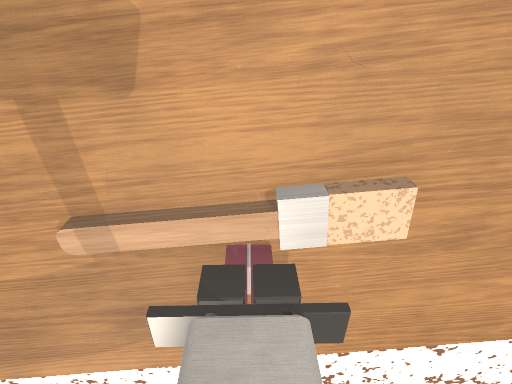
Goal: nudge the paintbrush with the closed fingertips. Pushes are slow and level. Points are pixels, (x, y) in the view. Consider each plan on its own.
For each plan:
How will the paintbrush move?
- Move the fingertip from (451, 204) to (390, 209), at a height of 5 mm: It slides along with almost no turn.
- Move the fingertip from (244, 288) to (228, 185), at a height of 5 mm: It slides, and turns clockwise by about 15° (seen from above).
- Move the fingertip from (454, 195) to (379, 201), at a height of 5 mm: It slides along with almost no turn.
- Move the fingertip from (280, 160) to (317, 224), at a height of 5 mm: It slides, and turns clockwise by about 20° (seen from above).
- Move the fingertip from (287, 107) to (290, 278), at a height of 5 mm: It slides, and turns clockwise by about 40° (seen from above).
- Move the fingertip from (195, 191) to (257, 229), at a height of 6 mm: It slides, and turns counterclockwise by about 10° (seen from above).
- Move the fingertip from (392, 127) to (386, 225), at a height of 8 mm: It slides, and turns clockwise by about 20° (seen from above).
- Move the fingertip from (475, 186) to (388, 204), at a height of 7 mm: It slides along with almost no turn.
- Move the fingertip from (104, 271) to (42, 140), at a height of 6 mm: It slides, and turns clockwise by about 30° (seen from above).
